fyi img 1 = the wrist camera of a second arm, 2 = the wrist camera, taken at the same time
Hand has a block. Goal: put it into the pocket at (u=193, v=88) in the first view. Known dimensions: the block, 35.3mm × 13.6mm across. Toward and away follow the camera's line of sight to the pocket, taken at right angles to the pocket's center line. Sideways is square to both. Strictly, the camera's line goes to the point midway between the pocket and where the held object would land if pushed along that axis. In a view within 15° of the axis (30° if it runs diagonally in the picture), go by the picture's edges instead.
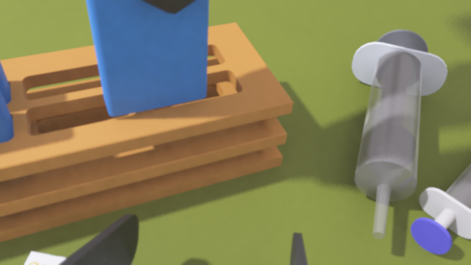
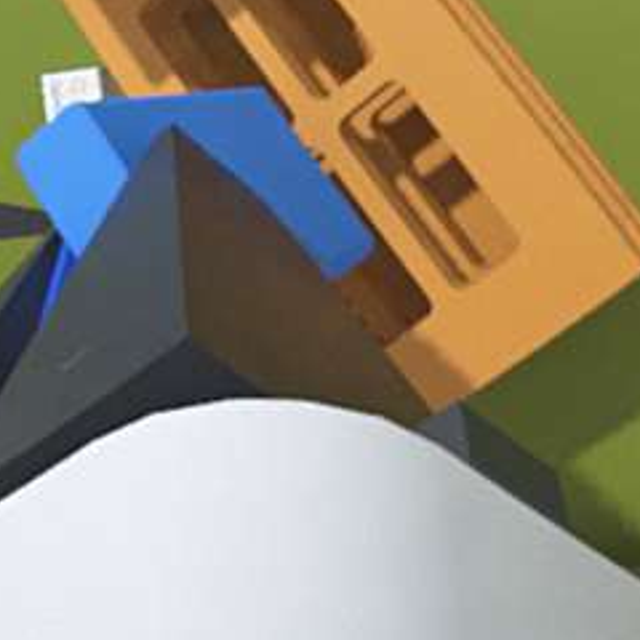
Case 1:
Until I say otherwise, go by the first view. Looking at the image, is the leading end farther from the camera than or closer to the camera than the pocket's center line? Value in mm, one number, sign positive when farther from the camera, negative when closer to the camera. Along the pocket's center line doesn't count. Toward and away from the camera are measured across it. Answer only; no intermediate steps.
-4.5
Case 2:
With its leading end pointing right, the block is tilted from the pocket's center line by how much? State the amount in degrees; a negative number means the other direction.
0
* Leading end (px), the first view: (155, 96)
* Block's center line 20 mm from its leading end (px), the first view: (152, 50)
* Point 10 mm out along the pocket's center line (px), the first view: (192, 67)
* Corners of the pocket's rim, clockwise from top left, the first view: (140, 86), (230, 69), (244, 91), (150, 111)
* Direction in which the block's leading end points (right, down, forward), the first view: [-0.07, 0.71, 0.70]
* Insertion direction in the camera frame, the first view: [-0.06, 0.71, 0.71]
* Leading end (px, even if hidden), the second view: (290, 186)
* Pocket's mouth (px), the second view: (344, 249)
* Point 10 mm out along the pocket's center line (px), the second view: (323, 259)
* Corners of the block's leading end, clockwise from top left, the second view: (210, 129), (259, 86), (375, 245), (321, 285)
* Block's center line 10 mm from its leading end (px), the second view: (267, 193)
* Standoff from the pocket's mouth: 0.8 mm
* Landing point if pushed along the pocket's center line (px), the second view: (292, 185)
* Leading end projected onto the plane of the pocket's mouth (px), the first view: (156, 98)
